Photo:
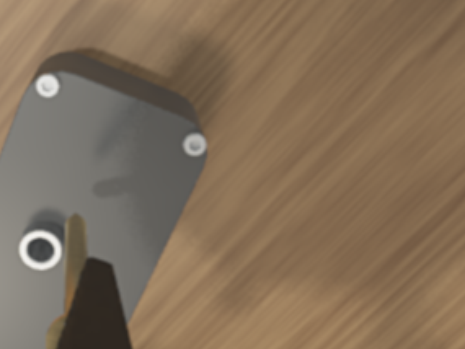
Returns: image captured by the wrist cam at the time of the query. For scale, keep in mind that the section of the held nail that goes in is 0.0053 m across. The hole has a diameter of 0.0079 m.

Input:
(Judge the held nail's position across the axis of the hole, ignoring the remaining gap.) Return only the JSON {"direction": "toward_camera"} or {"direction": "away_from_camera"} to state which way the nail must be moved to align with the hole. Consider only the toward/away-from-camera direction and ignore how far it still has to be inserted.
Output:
{"direction": "away_from_camera"}
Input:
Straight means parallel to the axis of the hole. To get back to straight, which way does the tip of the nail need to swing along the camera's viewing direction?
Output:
Toward the camera
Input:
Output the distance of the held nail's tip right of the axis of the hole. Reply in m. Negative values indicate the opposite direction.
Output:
0.0073
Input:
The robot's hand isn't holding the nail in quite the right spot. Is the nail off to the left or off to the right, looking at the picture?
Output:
It's off to the right.
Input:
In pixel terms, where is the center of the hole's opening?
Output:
(40, 250)
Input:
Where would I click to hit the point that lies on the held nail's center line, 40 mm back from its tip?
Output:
(76, 279)
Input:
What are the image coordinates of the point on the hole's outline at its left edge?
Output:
(26, 247)
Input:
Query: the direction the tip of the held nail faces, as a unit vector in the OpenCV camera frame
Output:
[-0.03, -0.25, 0.97]
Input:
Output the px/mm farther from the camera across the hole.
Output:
3.2
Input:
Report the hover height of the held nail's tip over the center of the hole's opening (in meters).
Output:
0.0088 m
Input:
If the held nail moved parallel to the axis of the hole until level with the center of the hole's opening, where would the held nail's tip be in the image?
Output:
(78, 201)
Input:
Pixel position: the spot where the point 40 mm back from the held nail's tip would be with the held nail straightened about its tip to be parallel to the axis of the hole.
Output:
(62, 289)
